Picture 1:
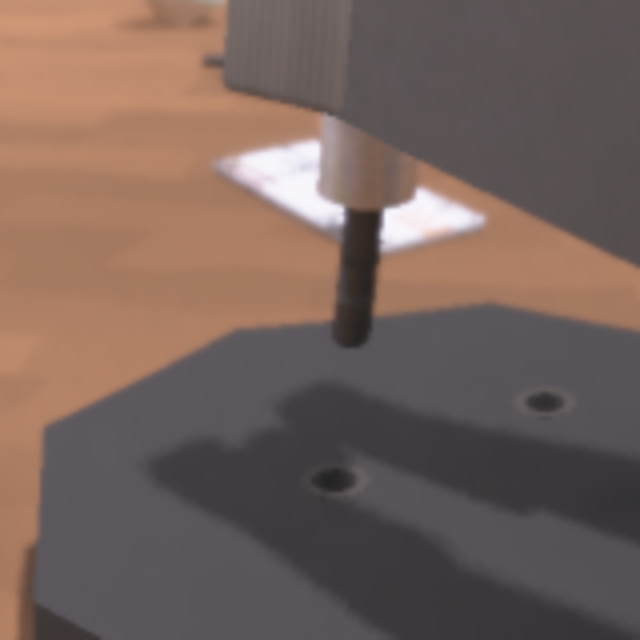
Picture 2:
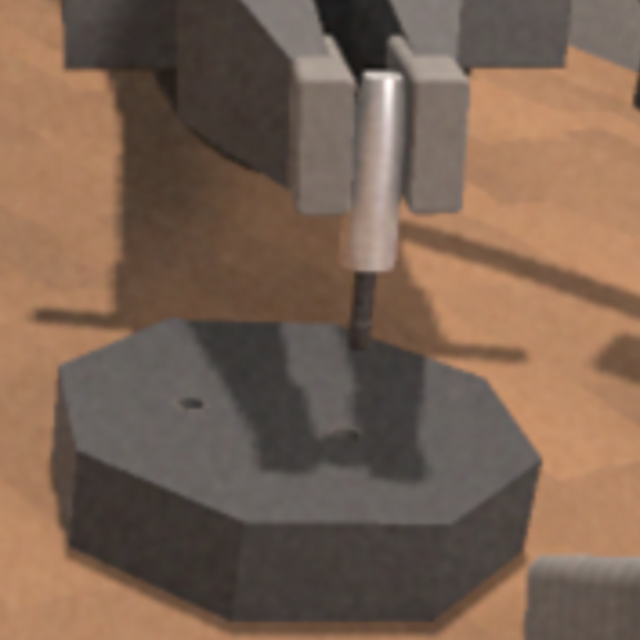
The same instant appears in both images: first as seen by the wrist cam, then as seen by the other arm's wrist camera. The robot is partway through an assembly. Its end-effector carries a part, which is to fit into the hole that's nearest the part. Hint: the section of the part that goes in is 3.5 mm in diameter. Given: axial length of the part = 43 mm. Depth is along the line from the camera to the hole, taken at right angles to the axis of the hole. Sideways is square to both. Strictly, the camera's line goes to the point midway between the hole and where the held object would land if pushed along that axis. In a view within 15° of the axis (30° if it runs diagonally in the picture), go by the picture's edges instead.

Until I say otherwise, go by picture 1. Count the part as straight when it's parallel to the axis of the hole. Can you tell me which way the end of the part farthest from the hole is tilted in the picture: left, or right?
Right
